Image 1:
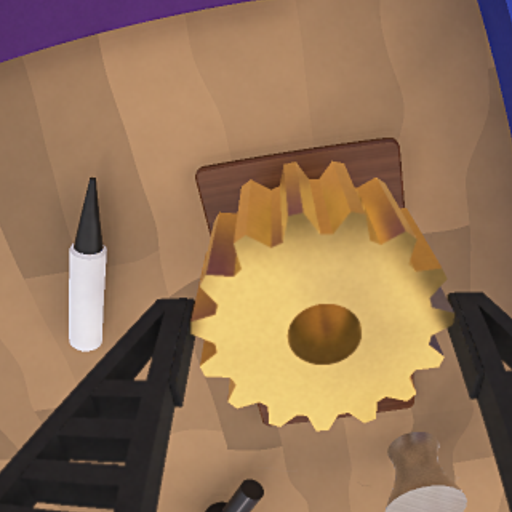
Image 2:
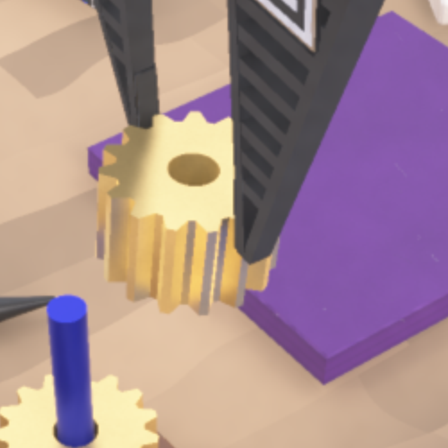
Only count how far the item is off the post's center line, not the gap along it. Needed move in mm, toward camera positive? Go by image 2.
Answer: 11.5 mm
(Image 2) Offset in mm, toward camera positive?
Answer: -11.5 mm
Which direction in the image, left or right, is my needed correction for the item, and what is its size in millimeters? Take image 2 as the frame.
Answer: Left, 23.9 mm
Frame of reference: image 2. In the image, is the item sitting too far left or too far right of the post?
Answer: Right
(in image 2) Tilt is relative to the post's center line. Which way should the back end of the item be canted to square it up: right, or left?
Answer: It should be canted left.
